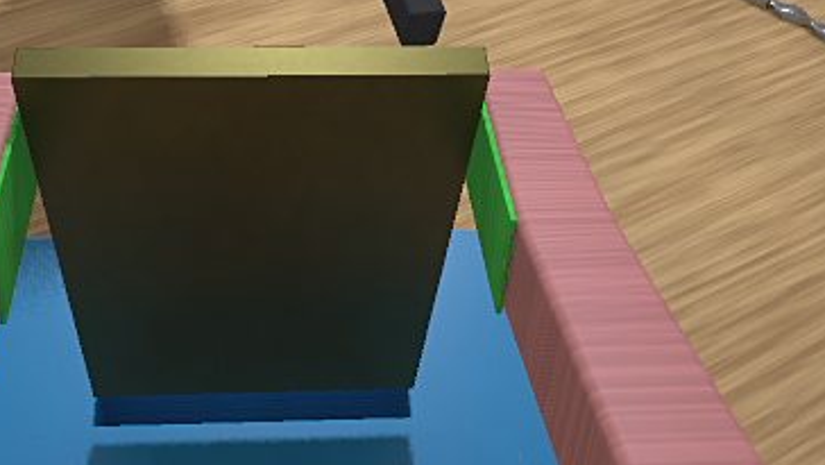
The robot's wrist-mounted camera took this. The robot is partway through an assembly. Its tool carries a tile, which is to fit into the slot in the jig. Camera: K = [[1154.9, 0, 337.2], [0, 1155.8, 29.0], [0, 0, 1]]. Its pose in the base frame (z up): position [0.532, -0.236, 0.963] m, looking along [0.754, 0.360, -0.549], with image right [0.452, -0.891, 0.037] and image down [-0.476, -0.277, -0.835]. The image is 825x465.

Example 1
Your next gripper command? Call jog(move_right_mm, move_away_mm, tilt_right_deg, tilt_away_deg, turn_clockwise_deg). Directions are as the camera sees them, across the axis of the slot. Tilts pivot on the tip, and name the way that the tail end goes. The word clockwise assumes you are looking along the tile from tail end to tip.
jog(-0.3, 0.0, 0, 0, 0)

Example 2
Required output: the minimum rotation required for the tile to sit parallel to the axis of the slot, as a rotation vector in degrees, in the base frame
[0, 0, 0]

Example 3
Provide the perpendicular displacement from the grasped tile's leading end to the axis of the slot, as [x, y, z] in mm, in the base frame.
[-0.1, 0.2, 0.0]

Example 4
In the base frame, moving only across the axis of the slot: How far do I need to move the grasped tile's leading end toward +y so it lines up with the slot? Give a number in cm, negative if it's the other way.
+0.02

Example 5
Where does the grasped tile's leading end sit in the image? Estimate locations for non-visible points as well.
(255, 380)

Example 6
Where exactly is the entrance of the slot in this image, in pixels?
(253, 404)

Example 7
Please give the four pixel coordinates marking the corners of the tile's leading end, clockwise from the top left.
(96, 371), (411, 363), (413, 389), (93, 397)

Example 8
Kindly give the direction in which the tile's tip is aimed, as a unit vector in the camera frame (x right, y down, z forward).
[-0.05, 0.65, 0.76]

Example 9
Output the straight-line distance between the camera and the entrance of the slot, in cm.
22.0 cm

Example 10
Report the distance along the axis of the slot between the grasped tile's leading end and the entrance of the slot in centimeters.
1.05 cm

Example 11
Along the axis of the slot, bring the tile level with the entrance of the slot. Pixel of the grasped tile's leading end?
(255, 404)

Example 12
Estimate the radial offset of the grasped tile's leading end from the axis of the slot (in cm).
0.03 cm
